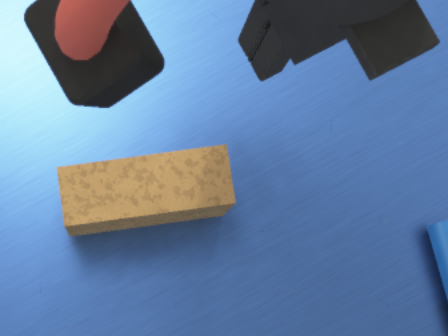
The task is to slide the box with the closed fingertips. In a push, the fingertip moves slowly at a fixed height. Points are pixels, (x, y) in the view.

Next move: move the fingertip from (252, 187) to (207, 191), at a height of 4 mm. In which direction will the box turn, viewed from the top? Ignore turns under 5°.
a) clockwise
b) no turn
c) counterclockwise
b
